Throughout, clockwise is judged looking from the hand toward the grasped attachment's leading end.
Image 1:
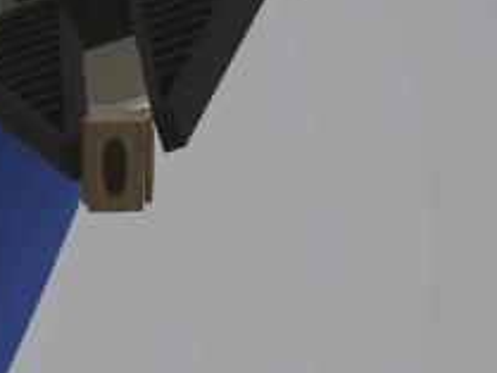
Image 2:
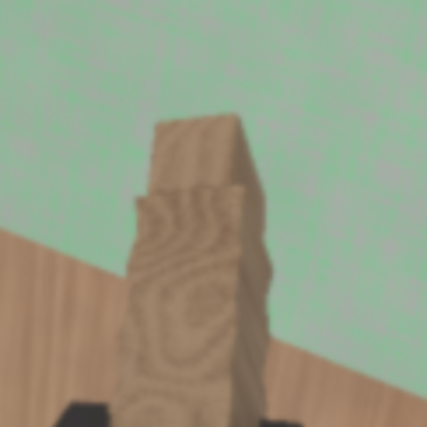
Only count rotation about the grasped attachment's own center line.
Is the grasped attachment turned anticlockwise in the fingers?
Yes
